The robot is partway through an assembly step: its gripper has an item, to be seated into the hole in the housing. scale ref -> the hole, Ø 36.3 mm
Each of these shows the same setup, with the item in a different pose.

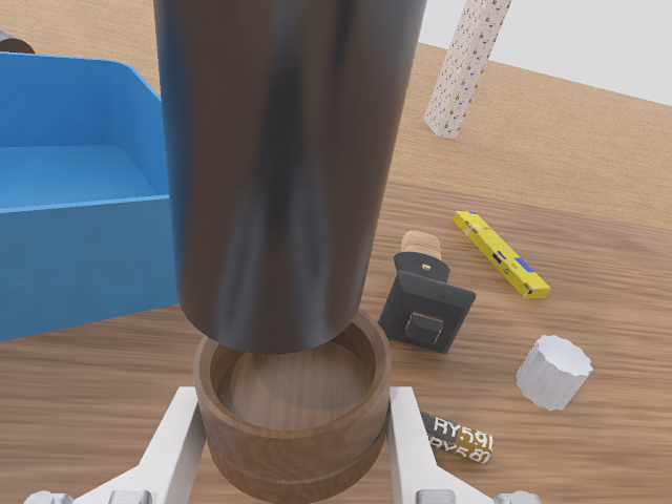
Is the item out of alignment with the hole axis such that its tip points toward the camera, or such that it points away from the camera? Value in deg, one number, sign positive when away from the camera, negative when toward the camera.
+5

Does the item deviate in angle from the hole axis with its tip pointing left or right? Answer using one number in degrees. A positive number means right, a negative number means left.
-7

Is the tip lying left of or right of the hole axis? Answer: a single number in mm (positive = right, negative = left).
-3
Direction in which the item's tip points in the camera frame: [-0.13, 0.77, 0.62]
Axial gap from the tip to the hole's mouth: 21 mm

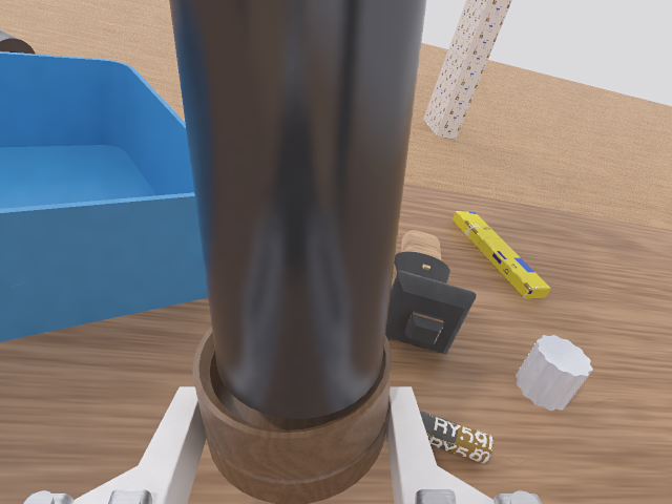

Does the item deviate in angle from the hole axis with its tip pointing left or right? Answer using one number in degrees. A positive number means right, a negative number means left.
-2

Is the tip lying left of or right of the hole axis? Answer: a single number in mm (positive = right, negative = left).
+2
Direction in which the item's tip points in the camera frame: [-0.04, 0.82, 0.57]
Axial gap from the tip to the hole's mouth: 3 mm

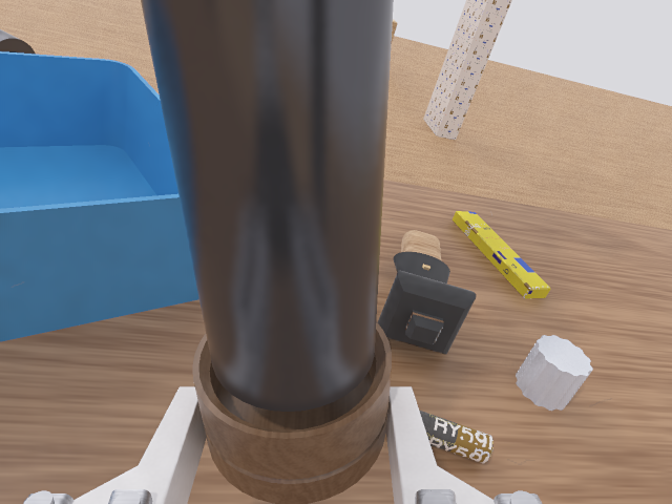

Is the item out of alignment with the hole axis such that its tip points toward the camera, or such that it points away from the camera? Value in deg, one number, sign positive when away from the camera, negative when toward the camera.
0

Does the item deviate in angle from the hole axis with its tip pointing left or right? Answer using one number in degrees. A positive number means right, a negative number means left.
0

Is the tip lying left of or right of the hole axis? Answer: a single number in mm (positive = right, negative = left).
0
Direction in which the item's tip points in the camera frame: [0.00, 0.82, 0.57]
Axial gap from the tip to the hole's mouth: 2 mm

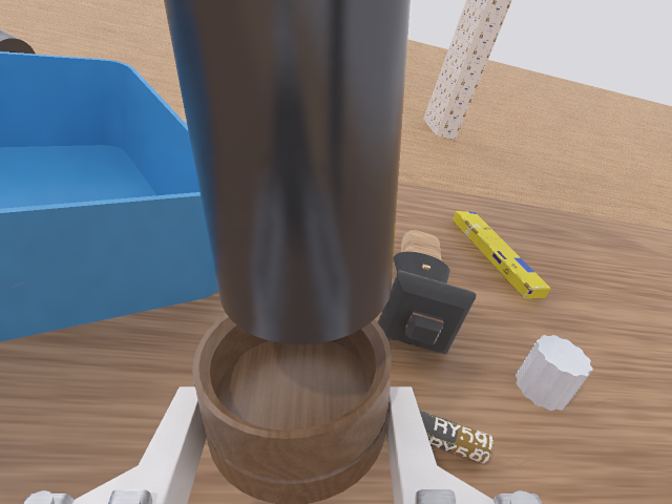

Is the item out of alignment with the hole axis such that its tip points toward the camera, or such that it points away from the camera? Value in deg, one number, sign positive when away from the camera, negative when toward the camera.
+1

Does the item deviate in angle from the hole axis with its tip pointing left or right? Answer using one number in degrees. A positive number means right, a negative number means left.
+1

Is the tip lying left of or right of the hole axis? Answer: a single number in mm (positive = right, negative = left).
+3
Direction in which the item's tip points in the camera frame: [0.01, 0.80, 0.59]
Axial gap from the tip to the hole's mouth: 17 mm

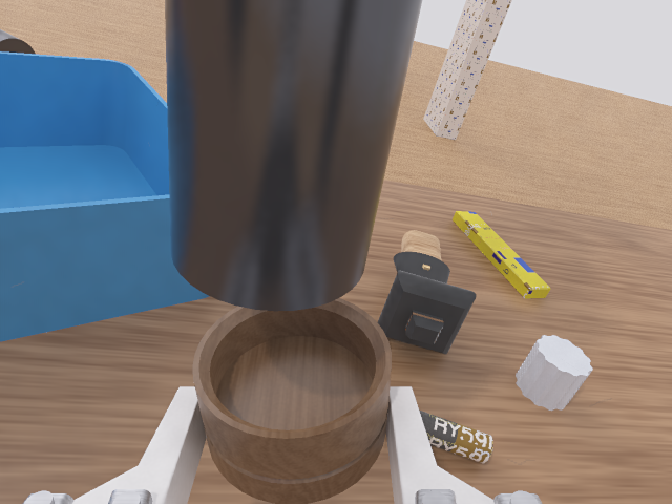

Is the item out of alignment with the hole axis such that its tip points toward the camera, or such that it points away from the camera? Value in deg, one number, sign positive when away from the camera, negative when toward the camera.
-1

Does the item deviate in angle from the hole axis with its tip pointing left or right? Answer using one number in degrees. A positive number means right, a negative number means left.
-9

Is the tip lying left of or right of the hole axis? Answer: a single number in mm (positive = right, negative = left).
-3
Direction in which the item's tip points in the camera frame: [-0.15, 0.83, 0.54]
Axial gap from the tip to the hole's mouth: 29 mm

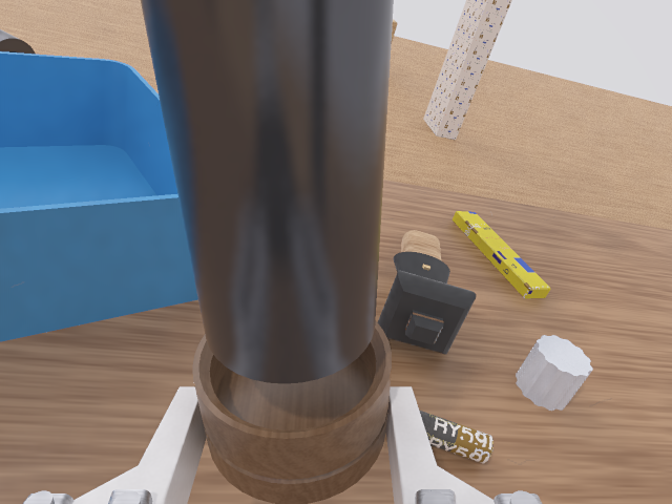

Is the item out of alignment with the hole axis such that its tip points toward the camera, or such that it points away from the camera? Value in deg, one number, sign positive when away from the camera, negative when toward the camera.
0

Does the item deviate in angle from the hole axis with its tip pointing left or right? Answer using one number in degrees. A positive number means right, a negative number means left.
0

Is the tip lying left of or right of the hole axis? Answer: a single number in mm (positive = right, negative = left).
0
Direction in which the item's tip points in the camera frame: [0.00, 0.82, 0.57]
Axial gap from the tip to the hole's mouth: 10 mm

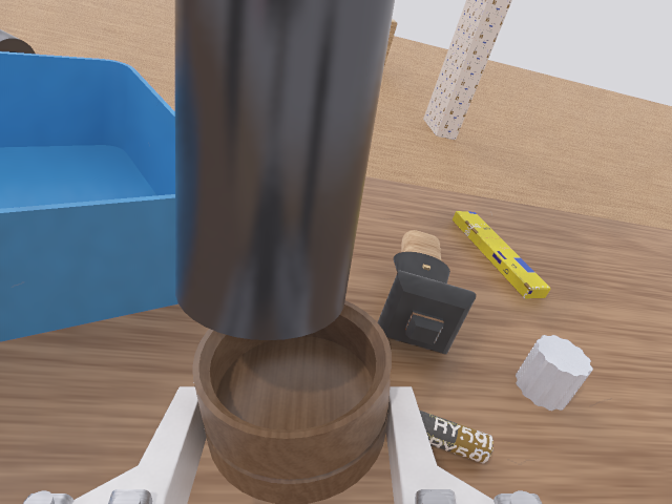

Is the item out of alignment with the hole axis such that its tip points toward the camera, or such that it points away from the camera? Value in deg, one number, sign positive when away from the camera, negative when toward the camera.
-7

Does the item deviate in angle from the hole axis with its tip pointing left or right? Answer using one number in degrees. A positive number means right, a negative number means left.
-9

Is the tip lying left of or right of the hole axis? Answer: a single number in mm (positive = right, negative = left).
-5
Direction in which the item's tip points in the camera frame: [-0.13, 0.89, 0.44]
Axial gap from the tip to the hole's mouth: 14 mm

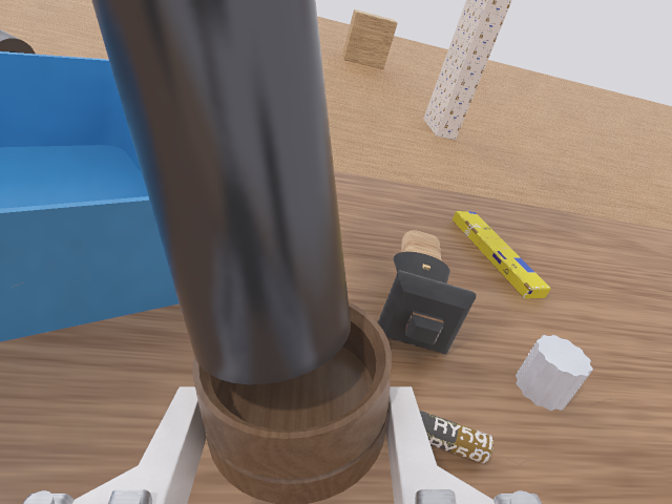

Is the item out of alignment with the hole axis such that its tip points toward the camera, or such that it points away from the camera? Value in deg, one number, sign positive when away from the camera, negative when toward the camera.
-8

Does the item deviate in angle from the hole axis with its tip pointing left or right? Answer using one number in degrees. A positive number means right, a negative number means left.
+5

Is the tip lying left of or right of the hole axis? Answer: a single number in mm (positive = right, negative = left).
-4
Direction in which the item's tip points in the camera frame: [0.10, 0.88, 0.47]
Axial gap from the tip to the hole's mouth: 3 mm
